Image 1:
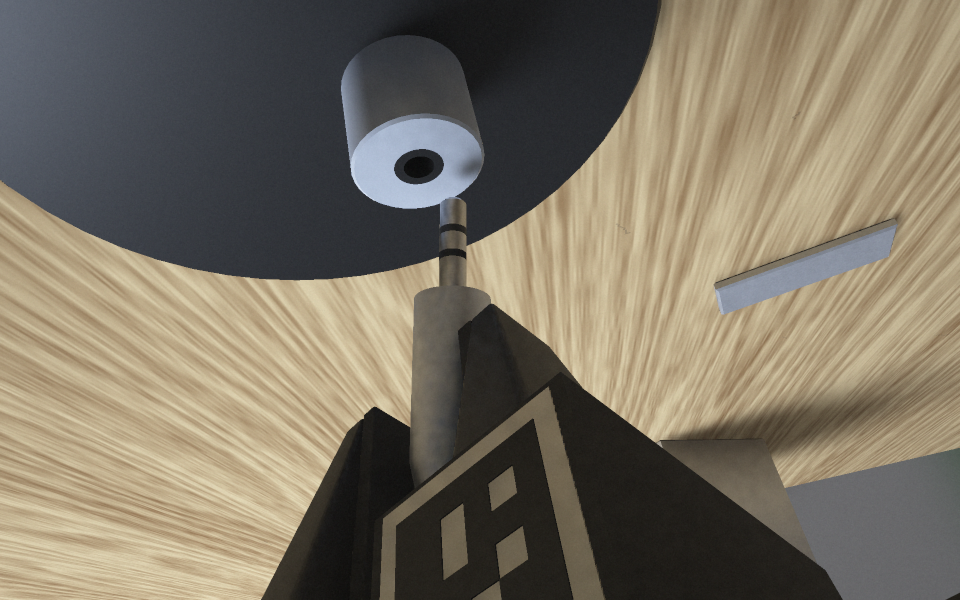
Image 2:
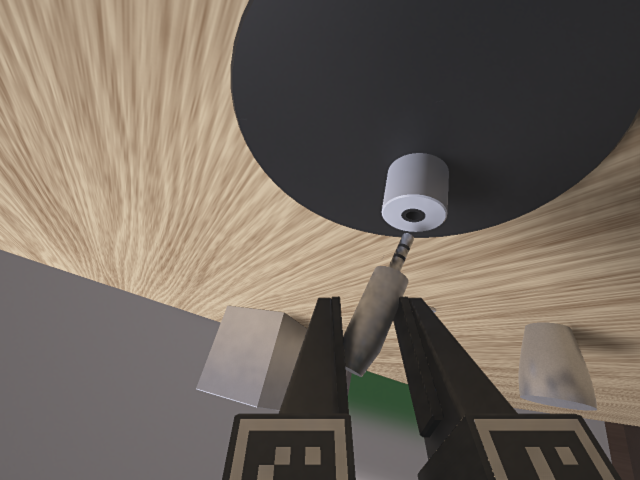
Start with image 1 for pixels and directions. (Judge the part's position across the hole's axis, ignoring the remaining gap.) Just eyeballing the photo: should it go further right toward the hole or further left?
It should go further left.
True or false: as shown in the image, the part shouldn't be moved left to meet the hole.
False
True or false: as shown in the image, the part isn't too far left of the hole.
True
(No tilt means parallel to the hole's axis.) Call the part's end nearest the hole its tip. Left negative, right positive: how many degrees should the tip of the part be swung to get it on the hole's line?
-11°
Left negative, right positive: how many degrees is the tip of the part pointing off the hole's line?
11°
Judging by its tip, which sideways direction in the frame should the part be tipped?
Left
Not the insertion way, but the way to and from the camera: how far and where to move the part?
4.0 mm closer to the camera
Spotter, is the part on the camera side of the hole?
No
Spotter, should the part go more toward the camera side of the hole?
Yes
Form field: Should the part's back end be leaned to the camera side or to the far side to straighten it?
The back end should be leaned 9° to the camera side.
